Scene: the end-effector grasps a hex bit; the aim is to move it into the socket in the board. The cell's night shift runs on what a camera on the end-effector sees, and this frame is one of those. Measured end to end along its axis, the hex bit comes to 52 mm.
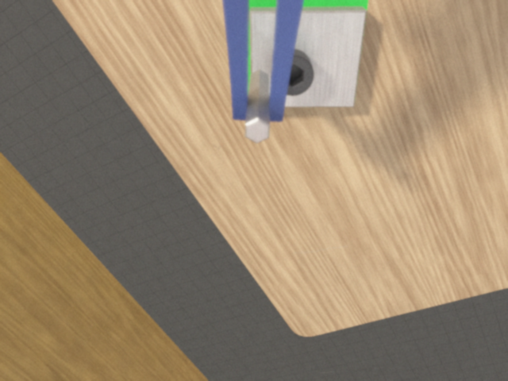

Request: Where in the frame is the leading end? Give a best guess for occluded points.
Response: (259, 79)
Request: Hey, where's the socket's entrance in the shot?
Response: (293, 76)
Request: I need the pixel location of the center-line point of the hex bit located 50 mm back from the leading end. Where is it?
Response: (257, 128)
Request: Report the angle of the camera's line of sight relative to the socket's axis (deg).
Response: 17.8°
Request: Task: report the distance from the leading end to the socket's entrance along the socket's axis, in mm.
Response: 7 mm
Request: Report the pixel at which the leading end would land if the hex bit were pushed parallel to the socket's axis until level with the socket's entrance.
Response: (259, 73)
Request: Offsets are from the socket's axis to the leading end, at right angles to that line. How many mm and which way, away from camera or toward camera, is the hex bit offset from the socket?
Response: 3 mm toward the camera.
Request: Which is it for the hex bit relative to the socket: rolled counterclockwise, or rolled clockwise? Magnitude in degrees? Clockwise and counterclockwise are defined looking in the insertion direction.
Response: Clockwise, 2.6°
